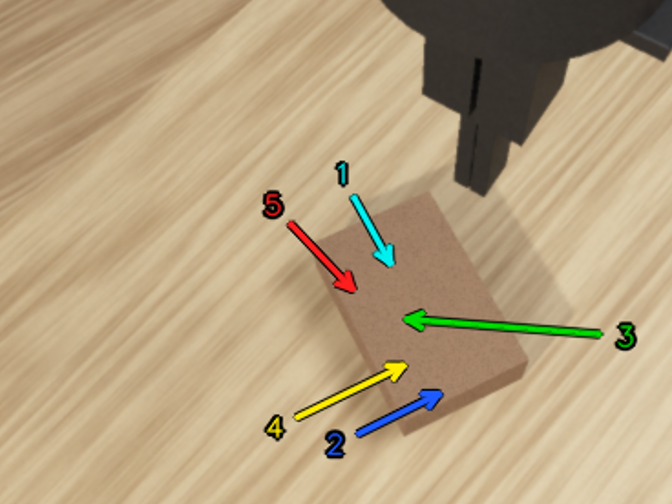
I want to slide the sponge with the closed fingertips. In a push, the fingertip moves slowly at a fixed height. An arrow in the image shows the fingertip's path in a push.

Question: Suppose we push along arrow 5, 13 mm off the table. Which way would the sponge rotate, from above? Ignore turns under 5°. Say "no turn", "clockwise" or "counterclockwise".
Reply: counterclockwise
